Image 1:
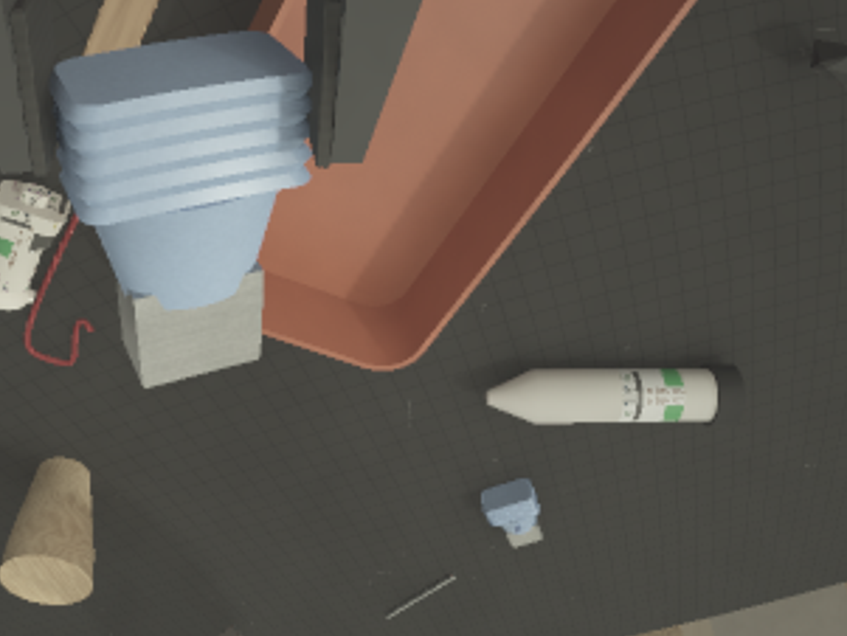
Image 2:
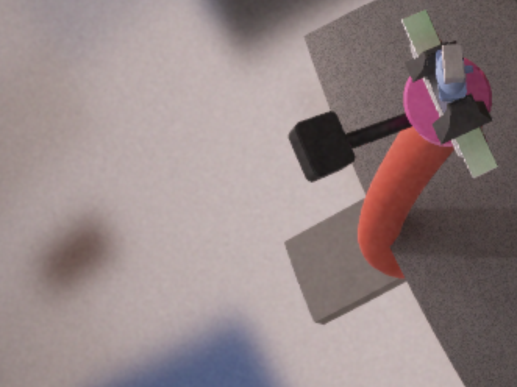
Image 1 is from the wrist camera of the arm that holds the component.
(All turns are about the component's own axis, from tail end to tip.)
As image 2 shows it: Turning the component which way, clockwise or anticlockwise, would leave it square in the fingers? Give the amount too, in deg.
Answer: Anticlockwise, 19°
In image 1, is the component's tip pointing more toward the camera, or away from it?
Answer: Away
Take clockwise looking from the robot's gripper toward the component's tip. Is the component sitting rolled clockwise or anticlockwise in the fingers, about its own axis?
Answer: Anticlockwise
